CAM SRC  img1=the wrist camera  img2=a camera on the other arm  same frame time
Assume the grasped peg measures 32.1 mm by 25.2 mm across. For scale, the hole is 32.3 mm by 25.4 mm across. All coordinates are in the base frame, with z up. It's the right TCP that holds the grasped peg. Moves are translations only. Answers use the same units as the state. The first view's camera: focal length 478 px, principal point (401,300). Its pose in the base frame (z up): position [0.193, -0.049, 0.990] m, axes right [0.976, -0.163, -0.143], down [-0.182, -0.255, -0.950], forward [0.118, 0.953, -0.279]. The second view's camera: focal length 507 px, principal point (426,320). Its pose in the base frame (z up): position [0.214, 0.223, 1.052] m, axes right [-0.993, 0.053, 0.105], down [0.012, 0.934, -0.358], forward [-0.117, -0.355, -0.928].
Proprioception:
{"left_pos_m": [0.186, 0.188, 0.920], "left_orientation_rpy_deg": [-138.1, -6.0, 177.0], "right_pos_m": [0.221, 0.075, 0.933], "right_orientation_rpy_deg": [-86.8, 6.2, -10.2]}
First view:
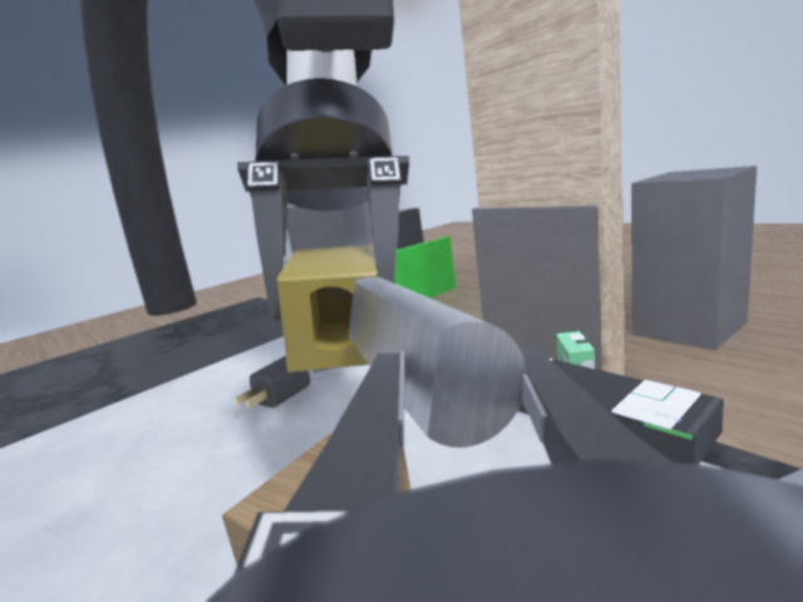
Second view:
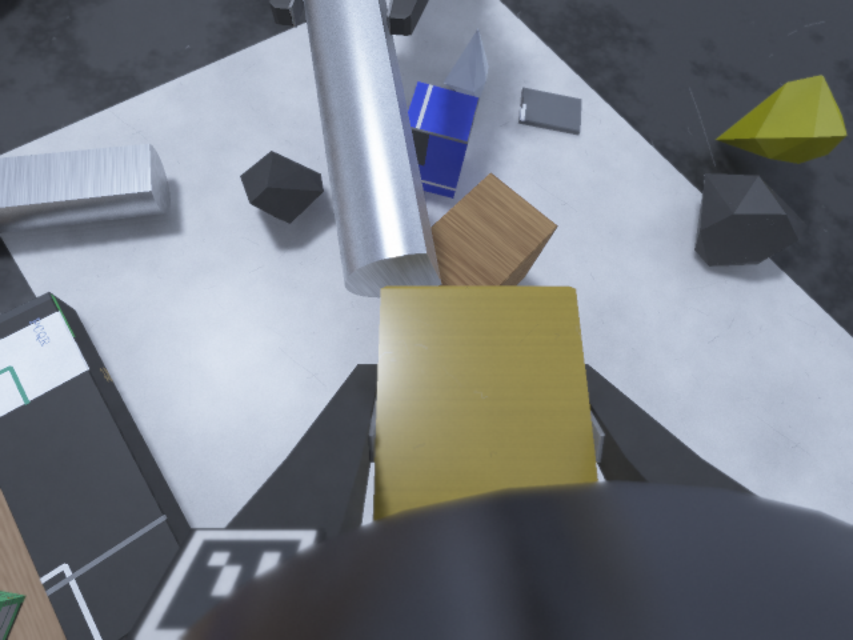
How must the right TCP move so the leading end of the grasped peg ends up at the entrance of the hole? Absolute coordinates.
[0.202, 0.085, 0.930]
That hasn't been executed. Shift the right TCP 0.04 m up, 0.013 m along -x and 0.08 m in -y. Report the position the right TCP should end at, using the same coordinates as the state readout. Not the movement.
[0.208, -0.005, 0.973]
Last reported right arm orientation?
[-86.8, 6.2, -10.2]
